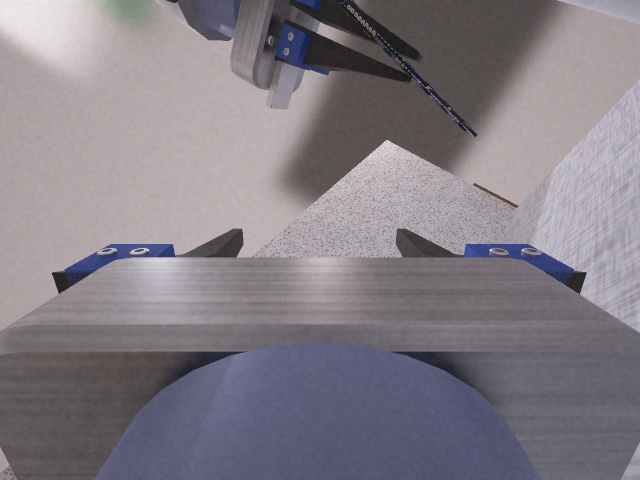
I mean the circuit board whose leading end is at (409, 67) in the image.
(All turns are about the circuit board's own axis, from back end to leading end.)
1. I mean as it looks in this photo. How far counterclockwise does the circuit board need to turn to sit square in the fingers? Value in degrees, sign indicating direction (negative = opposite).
17
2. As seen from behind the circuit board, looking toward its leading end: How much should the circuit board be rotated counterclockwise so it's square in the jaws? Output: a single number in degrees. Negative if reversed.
-17
